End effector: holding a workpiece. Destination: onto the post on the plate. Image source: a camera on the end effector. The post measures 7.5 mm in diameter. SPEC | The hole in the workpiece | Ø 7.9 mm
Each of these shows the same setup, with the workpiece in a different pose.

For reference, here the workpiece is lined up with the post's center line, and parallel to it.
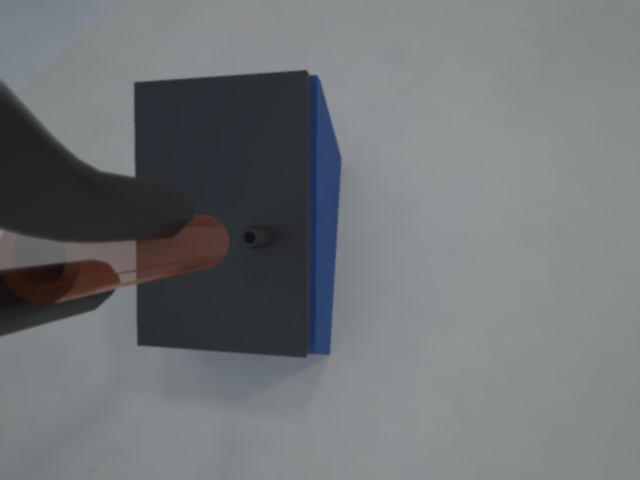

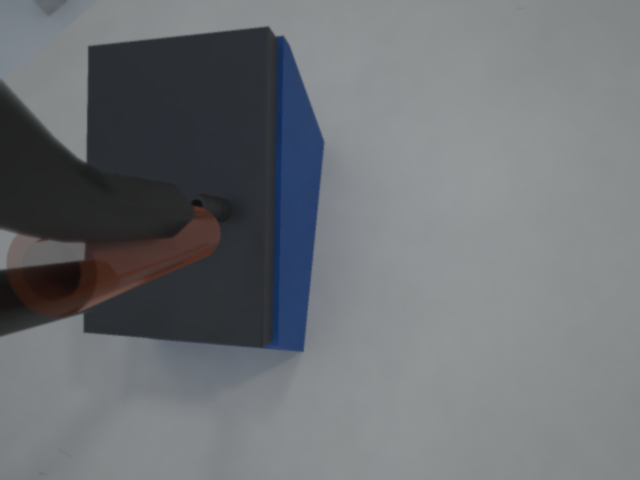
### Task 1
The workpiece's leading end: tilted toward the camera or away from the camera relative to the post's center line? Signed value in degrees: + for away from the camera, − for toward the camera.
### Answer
8
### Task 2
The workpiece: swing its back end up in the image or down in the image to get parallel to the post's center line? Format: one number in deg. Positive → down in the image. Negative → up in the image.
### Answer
-7
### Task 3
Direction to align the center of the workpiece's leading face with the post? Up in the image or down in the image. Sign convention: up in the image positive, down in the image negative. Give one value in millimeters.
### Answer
6.5
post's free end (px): [196, 206]

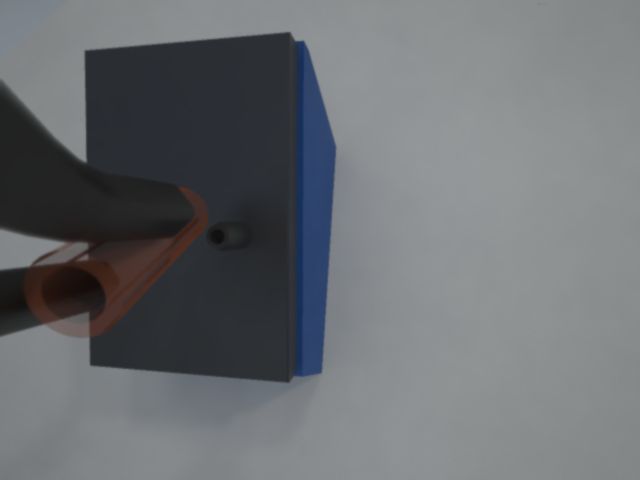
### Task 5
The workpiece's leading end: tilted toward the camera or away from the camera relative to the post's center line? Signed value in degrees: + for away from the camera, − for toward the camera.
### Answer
12
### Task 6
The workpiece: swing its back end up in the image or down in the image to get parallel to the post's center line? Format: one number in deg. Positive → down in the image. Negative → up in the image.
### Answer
-16
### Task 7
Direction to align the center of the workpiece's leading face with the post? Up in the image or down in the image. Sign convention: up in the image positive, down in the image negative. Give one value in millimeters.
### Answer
-5.6
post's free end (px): [217, 236]

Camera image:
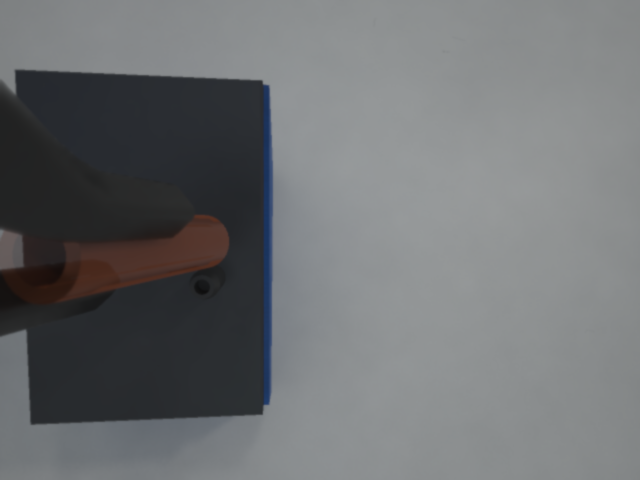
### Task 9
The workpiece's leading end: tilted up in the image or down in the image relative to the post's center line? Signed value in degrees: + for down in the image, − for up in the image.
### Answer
2
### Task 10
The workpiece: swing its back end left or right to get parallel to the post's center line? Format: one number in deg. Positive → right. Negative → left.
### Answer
17
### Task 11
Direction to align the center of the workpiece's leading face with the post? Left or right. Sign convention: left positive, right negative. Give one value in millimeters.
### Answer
1.6
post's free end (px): [202, 287]
